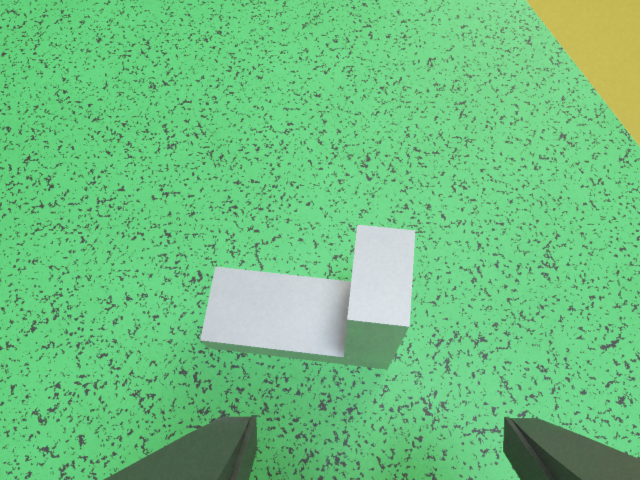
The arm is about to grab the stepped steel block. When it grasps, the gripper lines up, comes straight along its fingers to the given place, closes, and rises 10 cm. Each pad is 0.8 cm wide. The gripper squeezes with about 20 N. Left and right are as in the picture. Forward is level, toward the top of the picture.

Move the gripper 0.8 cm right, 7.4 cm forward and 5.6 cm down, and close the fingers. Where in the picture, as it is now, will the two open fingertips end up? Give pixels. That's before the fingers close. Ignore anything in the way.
(307, 225) and (454, 225)

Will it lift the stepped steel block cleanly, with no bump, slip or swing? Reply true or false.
true

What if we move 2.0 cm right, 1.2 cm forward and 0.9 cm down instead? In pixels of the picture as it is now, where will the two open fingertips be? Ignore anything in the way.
(348, 380) and (571, 381)

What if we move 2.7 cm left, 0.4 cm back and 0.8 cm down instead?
(140, 452) and (373, 454)
